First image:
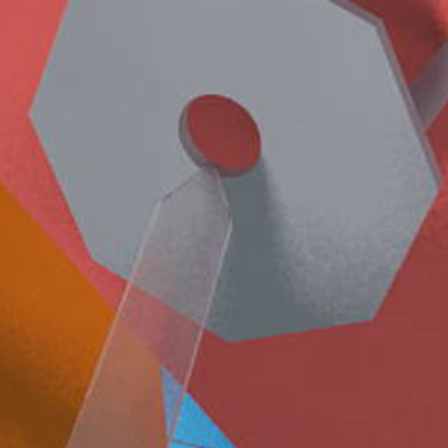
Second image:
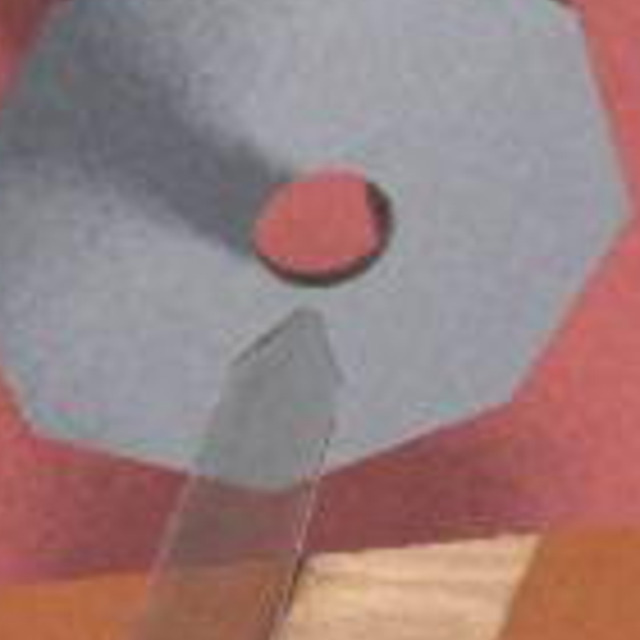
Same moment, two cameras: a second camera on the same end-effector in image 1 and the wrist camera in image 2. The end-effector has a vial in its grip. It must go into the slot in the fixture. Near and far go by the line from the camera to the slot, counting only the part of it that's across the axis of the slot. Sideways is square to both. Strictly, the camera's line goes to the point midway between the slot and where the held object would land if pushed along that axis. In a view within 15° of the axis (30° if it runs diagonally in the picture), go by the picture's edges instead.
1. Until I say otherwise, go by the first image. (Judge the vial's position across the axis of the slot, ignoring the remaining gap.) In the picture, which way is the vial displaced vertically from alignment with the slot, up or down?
Down

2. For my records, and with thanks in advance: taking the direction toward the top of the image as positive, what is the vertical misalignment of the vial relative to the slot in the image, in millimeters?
-2.2 mm

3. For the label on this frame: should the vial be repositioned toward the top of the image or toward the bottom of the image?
Top

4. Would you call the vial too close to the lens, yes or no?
Yes

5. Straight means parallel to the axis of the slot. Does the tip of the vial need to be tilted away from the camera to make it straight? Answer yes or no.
no

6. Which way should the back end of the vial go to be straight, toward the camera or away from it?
Away from the camera, by 3°.

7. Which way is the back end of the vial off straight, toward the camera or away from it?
Toward the camera, by 3°.

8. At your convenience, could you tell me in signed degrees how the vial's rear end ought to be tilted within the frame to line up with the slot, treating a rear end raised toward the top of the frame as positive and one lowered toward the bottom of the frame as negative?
+18°

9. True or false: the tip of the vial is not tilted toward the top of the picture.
False

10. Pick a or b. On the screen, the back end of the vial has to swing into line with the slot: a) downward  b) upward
b
